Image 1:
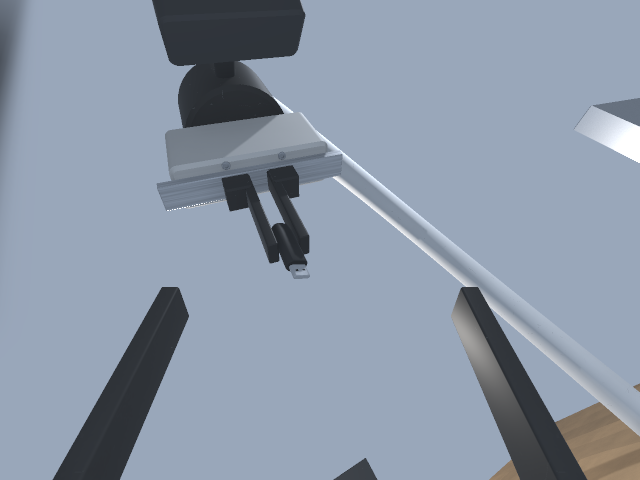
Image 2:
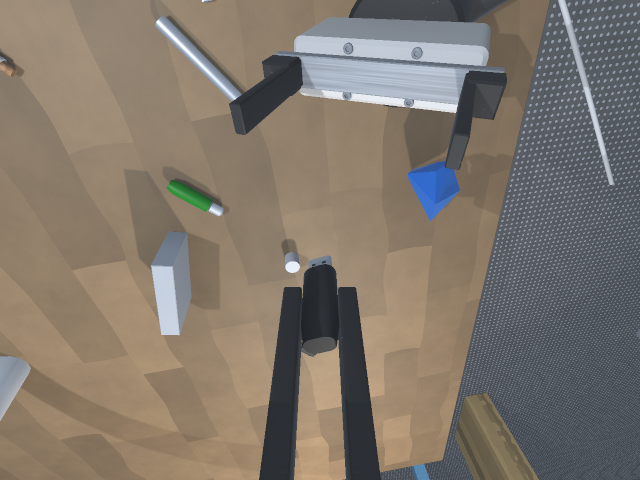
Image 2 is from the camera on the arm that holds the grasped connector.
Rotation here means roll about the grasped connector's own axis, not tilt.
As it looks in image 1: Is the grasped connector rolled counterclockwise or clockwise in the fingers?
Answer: clockwise

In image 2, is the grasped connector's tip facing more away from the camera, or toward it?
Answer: away

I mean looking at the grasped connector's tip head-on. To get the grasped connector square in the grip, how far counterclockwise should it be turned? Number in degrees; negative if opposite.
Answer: 20

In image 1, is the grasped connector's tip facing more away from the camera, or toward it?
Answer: toward

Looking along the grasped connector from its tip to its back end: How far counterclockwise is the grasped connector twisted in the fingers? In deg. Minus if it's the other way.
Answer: -20

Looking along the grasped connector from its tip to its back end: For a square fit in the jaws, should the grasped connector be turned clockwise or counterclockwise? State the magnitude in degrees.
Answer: 20° counterclockwise
